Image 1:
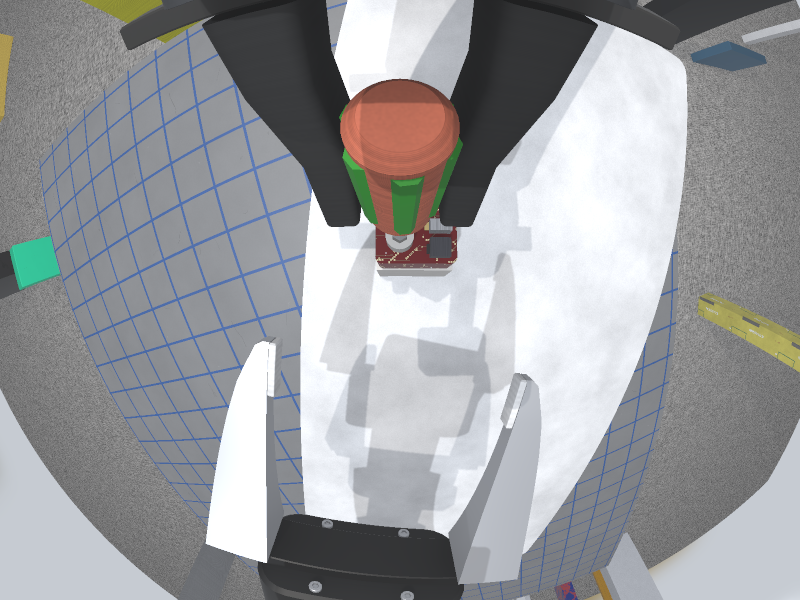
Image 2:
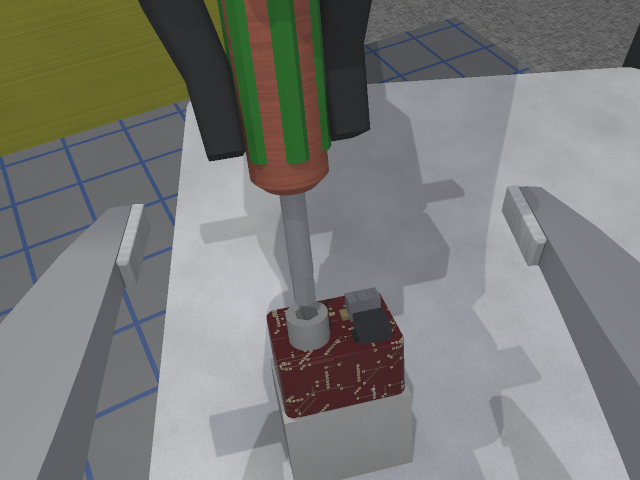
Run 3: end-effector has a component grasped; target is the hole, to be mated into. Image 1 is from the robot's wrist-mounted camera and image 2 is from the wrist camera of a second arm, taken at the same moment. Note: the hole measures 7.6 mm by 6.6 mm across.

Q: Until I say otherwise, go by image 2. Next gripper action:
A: It's lined up and straight, so guide it straight in.
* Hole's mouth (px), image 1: (399, 235)
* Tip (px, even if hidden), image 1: (399, 233)
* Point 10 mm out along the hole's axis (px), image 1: (399, 230)
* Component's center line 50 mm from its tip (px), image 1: (399, 194)
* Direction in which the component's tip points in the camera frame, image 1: [0.00, 0.02, 1.00]
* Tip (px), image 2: (305, 300)
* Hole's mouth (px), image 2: (306, 313)
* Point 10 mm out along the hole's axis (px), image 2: (303, 286)
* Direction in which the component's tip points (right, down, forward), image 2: [0.09, 0.86, 0.50]
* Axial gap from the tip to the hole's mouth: 4.8 mm
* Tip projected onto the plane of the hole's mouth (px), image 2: (306, 313)
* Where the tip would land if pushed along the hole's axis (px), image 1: (399, 235)

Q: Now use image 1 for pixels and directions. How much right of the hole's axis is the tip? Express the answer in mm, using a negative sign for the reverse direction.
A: 0.1
